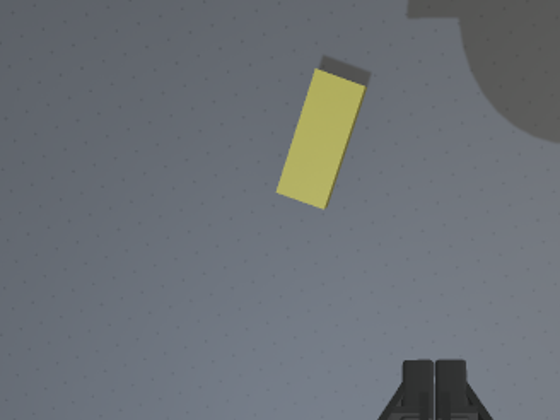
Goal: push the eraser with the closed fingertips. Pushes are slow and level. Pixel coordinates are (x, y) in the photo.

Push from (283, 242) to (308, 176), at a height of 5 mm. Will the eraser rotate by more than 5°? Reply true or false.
false
